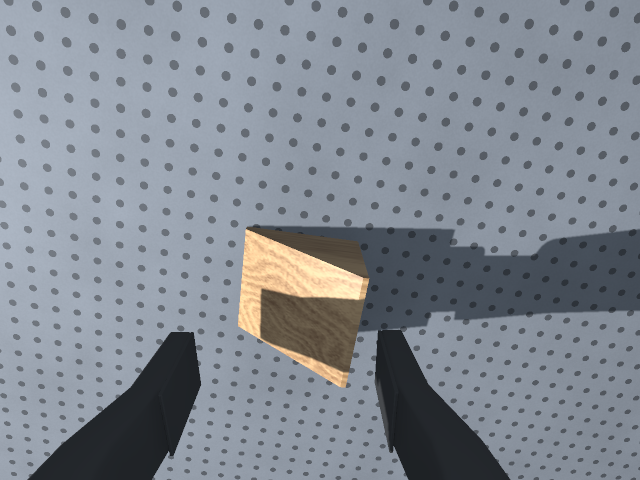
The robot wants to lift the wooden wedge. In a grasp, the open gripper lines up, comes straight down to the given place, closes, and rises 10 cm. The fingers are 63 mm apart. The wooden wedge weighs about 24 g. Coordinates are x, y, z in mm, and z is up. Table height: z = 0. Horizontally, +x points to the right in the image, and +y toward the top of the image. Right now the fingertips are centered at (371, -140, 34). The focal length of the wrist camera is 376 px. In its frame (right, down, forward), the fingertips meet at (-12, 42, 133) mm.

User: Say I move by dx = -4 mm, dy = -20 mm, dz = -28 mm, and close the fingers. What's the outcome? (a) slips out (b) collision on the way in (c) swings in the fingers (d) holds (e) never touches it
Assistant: a

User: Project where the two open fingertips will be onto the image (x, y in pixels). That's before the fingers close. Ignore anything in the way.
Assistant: (211, 355) and (354, 353)

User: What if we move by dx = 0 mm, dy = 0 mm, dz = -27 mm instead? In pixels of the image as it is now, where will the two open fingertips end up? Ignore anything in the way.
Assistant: (216, 317) and (366, 315)

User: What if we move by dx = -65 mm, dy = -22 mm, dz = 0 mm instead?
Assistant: (30, 409) and (200, 407)

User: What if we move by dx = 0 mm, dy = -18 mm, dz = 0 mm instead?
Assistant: (203, 398) and (373, 396)

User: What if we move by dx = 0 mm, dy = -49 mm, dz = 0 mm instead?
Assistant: (212, 458) and (369, 456)
